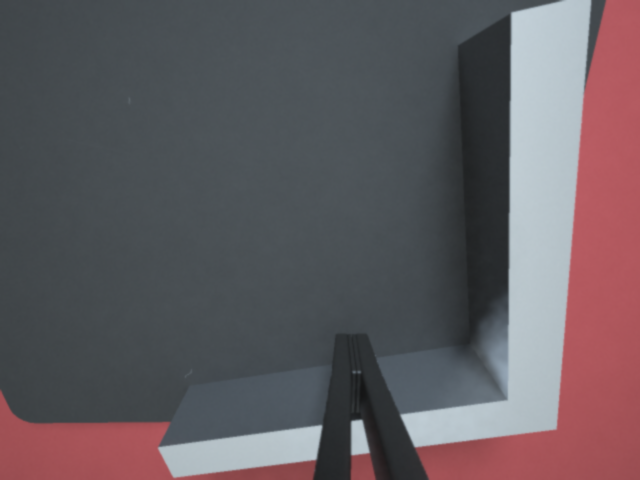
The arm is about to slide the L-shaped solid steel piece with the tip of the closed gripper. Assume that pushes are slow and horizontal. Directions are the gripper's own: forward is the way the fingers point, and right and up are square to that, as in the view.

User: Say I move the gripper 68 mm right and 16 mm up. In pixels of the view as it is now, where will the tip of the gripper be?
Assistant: (533, 316)

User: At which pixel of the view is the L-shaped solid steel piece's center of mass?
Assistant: (411, 336)

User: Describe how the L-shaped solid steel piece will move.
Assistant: It slides along with almost no turn.
